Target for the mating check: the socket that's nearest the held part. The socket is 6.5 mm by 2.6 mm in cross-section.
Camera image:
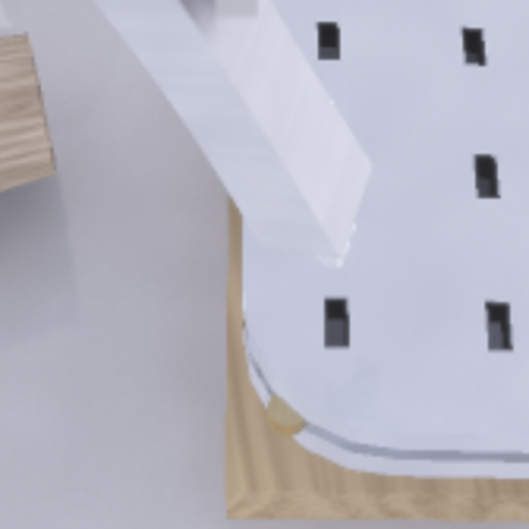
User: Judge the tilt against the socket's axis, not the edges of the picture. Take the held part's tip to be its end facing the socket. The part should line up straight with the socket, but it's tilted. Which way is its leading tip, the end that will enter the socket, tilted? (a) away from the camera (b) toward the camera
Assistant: a

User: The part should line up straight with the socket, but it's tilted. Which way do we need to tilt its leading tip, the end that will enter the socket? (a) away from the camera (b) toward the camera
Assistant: b

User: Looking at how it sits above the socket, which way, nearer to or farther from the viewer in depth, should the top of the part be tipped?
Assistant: Away from the viewer

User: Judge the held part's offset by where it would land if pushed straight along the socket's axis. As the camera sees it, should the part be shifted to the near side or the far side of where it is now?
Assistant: the near side

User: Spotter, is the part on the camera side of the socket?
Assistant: No

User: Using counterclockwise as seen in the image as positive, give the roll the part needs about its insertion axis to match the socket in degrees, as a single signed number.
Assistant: 19

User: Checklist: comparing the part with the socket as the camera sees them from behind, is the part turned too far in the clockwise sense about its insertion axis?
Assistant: Yes

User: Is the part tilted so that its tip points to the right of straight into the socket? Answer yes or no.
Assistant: yes

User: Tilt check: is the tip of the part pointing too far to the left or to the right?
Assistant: right

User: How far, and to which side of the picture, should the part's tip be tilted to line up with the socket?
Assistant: 19° to the left
